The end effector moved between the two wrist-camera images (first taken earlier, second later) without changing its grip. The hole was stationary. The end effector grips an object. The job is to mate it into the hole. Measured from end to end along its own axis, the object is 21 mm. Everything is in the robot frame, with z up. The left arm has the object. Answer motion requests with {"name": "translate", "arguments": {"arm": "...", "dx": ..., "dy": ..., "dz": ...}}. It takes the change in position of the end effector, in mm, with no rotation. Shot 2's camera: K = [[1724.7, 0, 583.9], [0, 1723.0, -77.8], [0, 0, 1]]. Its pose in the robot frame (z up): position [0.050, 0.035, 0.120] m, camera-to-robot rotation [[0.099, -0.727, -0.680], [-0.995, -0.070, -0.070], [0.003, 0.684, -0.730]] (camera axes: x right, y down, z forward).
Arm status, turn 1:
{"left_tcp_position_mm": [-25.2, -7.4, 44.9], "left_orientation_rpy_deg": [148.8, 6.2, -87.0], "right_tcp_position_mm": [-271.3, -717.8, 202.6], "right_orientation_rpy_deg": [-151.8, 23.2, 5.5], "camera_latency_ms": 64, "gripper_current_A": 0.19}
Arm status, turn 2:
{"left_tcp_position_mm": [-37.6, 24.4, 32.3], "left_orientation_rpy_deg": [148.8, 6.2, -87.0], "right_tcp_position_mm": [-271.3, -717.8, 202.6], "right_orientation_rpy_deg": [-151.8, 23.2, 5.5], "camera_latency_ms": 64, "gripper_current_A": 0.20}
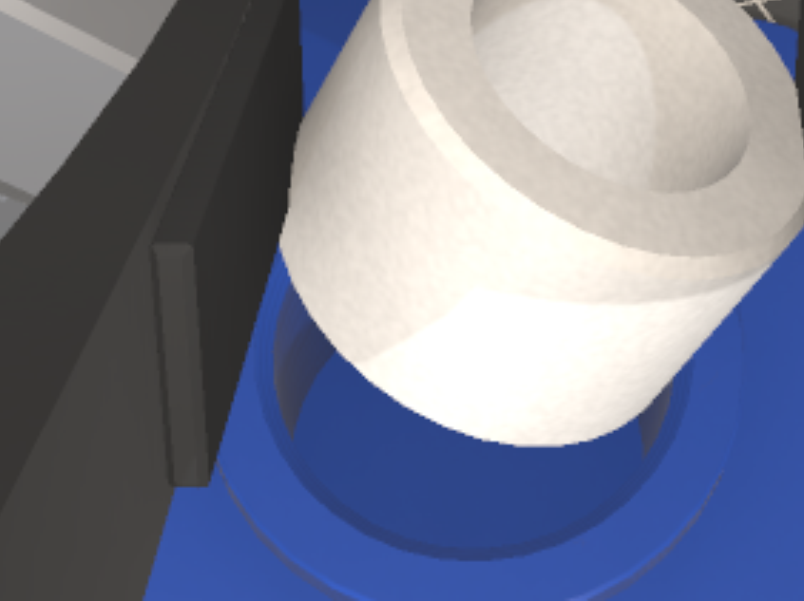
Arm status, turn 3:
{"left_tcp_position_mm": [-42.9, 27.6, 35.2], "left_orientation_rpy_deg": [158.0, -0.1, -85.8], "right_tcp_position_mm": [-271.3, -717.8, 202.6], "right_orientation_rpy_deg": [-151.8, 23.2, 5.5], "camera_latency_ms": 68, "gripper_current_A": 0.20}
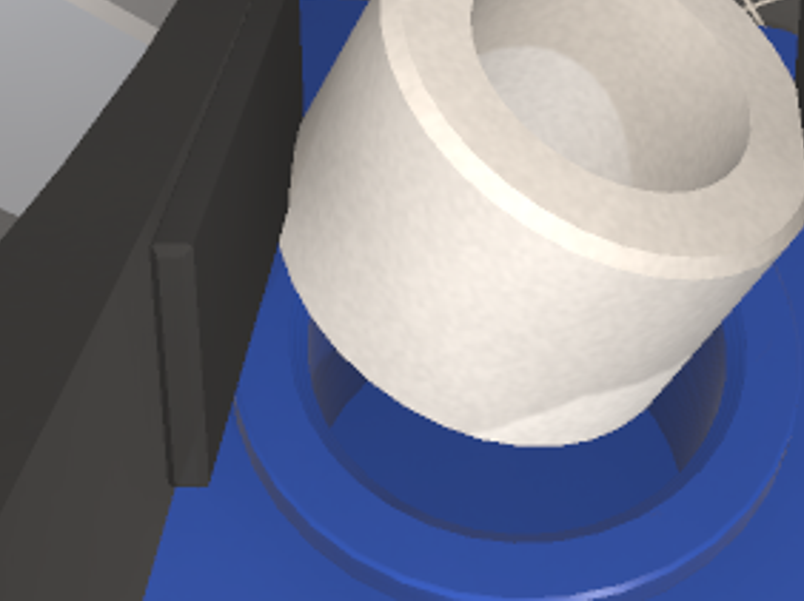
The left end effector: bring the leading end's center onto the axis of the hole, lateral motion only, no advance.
{"name": "translate", "arguments": {"arm": "left", "dx": 0.0, "dy": -3.4, "dz": -1.8}}
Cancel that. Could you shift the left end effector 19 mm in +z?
{"name": "translate", "arguments": {"arm": "left", "dx": 0.0, "dy": 0.0, "dz": 19.0}}
